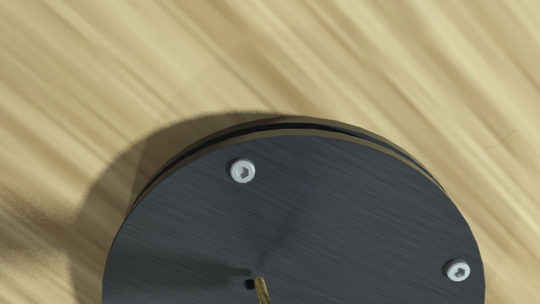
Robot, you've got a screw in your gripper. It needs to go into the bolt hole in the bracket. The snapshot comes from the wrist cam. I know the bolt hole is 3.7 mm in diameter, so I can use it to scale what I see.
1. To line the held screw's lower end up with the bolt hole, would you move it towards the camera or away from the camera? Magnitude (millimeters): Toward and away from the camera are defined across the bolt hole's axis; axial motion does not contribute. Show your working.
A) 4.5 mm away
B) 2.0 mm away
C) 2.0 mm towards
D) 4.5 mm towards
Tip at (258, 280), bolt hole at (249, 285)
Gap along the axis ≈ 3.8 mm
Pushed straight in, it lands at (259, 272)
Its miss has a component of 12.5 px towards the camera
Scale that way ≈ 2.79 px/mm
Offset = 12.5 / 2.79 = 4.5 mm
Final answer: A
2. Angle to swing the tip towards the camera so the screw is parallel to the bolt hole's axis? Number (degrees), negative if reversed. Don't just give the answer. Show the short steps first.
Tip at (258, 280)
10 mm back along its center line: (265, 303)
If it were straight, that would be at (258, 303)
The difference has a component of 0.1 px away from the camera
At about 3.0 px/mm, that's 0.1 / 3.0 = 0.0 mm
Its back end leans asin(0.0 / 10) = 0° that way
Final answer: 0
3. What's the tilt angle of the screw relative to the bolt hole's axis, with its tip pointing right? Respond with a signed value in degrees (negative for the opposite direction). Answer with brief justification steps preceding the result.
Tip at (258, 280)
10 mm back along its center line: (265, 303)
If it were straight, that would be at (258, 303)
The difference has a component of 7.0 px right
At about 3.68 px/mm, that's 7.0 / 3.68 = 1.9 mm
Its back end leans asin(1.9 / 10) = 11° that way, so its tip points left
Final answer: -11
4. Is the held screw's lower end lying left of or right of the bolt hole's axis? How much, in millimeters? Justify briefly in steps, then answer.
Tip at (258, 280), bolt hole at (249, 285)
Gap along the axis ≈ 3.8 mm
Pushed straight in, it lands at (259, 272)
Its miss has a component of 9.1 px right
Scale that way ≈ 3.35 px/mm
Offset = 9.1 / 3.35 = 2.7 mm
Final answer: Right, 2.7 mm
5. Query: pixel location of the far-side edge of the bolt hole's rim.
(249, 290)
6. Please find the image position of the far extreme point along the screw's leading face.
(258, 285)
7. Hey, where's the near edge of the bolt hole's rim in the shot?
(249, 279)
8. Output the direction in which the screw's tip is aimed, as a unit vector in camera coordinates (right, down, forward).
[-0.19, -0.38, 0.91]
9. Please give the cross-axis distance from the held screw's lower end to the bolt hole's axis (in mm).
5.2 mm
